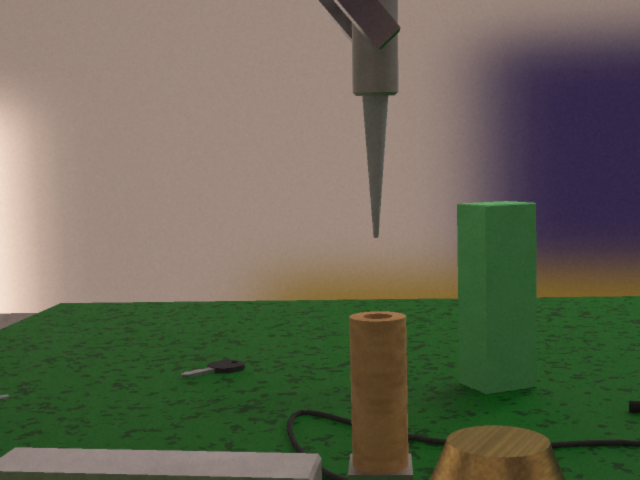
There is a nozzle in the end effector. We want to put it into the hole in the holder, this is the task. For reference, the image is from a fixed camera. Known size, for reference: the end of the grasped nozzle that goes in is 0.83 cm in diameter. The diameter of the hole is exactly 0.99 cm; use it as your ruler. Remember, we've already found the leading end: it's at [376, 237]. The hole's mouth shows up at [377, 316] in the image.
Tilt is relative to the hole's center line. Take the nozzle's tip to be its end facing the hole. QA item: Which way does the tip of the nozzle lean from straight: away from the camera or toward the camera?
The tip leans 4° away from the camera.
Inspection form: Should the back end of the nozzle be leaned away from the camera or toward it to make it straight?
The back end should be leaned 4° away from the camera.
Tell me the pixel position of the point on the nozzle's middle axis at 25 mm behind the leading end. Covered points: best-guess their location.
[375, 160]
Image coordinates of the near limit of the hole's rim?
[377, 318]
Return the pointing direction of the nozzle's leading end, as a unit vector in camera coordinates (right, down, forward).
[0.01, 0.99, 0.15]
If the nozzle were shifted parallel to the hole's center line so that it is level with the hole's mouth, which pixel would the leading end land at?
[377, 316]
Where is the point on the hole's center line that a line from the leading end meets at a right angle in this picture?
[376, 237]
